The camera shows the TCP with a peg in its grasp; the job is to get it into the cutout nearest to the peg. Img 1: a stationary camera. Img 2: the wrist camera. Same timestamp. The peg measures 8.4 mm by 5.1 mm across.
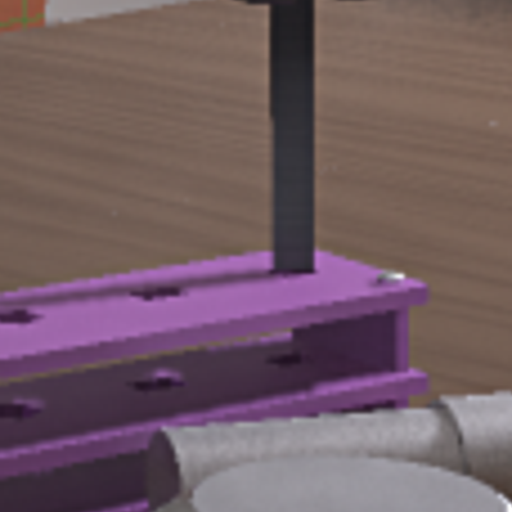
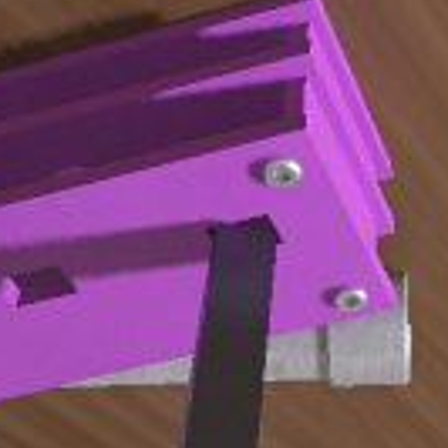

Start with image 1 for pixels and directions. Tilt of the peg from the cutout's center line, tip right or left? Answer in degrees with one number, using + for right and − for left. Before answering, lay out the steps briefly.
Tip at (293, 269)
30 mm back along its center line: (292, 115)
If it were straight, that would be at (295, 116)
The difference has a component of 3.2 px left
At about 5.13 px/mm, that's 3.2 / 5.13 = 0.6 mm
Its tail end leans asin(0.6 / 30) = 1° that way, so its tip points right
So: 1

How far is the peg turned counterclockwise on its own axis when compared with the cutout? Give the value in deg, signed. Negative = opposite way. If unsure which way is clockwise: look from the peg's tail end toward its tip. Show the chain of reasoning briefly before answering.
Across its tip, its midline runs from (274, 269) to (311, 270)
Matched to the cutout, that would run from (278, 272) to (307, 267)
So it's rolled about 38° clockwise
So: -38
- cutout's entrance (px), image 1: (292, 271)
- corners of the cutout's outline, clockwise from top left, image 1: (263, 271), (301, 264), (322, 271), (284, 277)
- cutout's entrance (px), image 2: (244, 235)
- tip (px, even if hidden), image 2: (244, 237)
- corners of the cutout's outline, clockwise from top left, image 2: (204, 229), (267, 213), (284, 242), (223, 257)
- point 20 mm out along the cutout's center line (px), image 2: (233, 343)
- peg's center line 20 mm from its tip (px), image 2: (231, 341)
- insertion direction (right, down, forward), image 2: [-0.08, -0.72, 0.69]
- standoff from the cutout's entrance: 0.3 mm
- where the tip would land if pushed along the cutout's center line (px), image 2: (245, 236)
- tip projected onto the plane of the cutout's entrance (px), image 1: (293, 271)

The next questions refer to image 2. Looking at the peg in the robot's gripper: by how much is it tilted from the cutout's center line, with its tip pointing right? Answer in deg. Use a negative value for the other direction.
1
